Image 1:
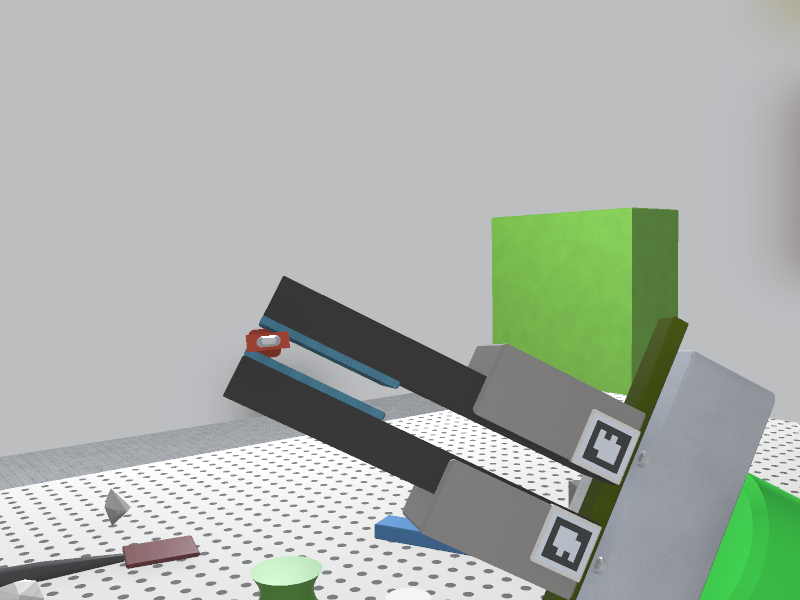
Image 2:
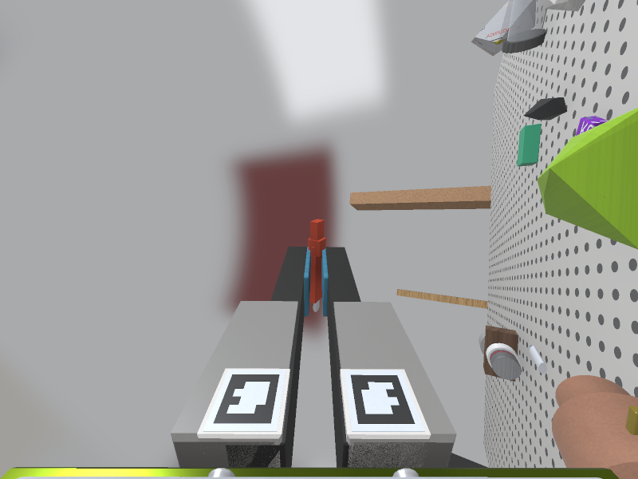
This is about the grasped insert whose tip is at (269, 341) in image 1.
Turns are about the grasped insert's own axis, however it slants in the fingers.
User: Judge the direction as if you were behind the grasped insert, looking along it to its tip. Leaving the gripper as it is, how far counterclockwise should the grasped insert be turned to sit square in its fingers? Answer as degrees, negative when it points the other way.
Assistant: 31.7
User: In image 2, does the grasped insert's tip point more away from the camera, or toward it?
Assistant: away
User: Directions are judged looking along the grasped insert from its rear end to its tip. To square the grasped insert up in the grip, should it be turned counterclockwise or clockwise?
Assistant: counterclockwise
